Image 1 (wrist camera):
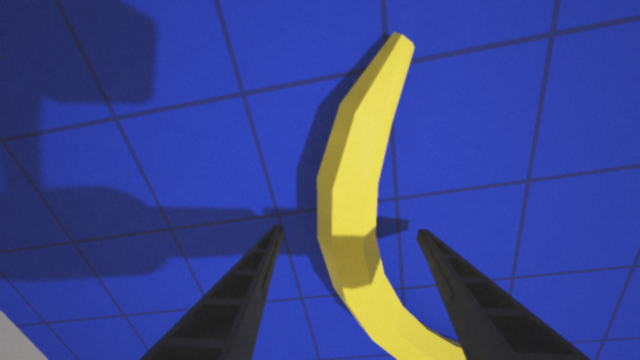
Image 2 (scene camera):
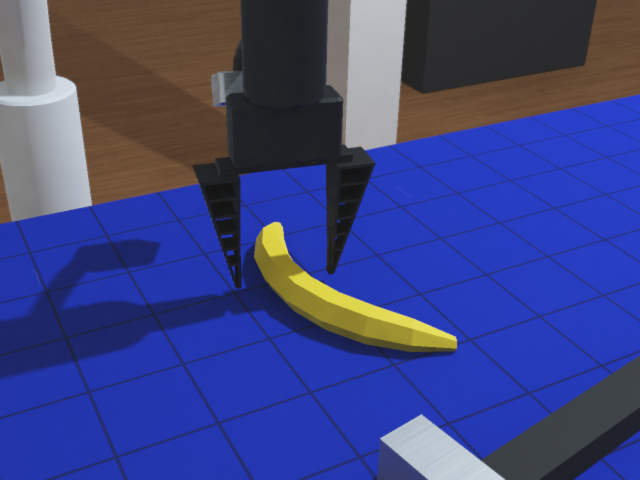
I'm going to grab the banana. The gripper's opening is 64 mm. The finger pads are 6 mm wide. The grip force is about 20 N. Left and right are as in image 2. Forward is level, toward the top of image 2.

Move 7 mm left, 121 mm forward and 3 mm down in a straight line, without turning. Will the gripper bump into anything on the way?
No.
